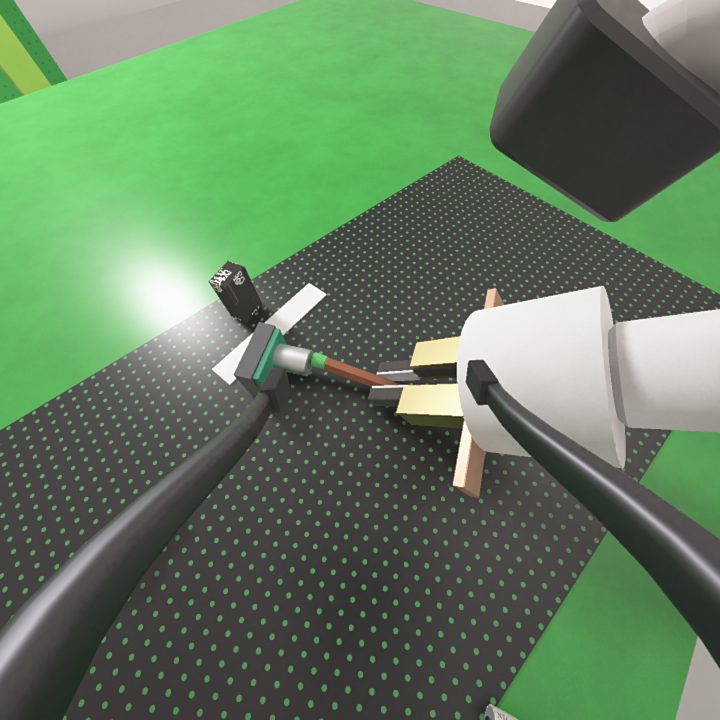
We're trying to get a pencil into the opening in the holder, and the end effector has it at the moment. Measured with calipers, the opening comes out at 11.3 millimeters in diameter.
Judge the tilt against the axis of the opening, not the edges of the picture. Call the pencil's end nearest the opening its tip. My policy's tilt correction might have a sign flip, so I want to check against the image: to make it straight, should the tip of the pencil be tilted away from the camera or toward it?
The tip should be tilted away from the camera.

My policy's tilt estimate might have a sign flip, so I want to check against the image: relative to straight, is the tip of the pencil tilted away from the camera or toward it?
The tip is tilted toward the camera.

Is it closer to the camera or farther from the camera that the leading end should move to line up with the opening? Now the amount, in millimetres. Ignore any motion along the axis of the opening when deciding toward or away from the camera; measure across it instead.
Unclear from this view: somewhere between 5 mm closer and 7 mm farther. I'd look again from closer, or from another side.

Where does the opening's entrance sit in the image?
(309, 363)

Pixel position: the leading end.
(312, 358)

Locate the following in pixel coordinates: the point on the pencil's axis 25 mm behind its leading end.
(342, 369)

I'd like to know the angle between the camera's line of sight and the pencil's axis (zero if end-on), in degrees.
79

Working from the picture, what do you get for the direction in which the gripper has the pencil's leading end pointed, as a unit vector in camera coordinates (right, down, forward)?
[-0.94, -0.34, 0.03]

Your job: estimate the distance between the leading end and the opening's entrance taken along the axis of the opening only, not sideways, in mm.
1

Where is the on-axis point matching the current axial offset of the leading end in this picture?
(310, 363)

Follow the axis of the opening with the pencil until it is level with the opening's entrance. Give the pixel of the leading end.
(311, 358)
